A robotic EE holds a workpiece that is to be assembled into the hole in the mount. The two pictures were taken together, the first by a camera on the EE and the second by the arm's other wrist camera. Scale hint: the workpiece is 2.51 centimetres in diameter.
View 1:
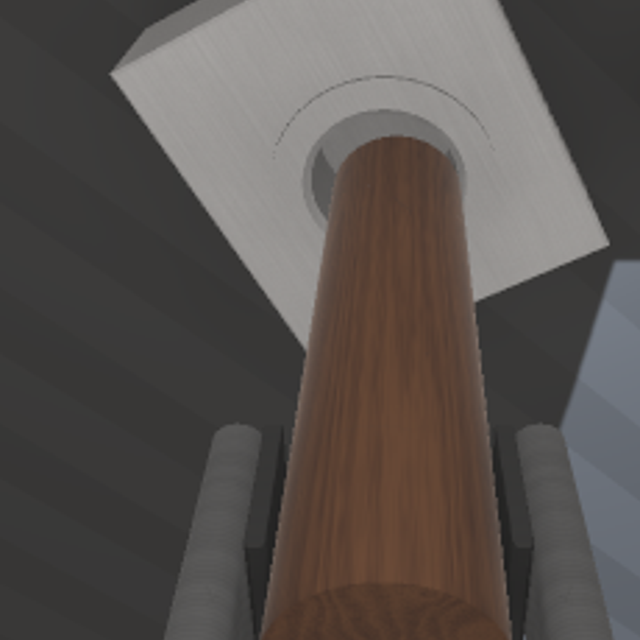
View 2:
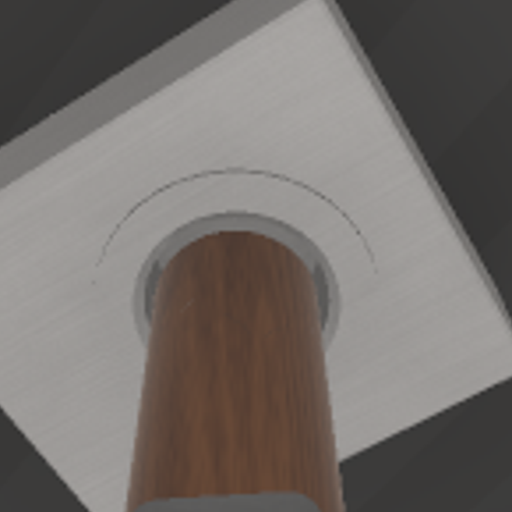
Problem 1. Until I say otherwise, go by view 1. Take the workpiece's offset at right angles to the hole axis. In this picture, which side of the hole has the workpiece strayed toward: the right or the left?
It has strayed toward the right.
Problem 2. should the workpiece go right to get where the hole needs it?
no
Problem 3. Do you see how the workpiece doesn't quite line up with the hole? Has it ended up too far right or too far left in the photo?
It's ended up too far right.
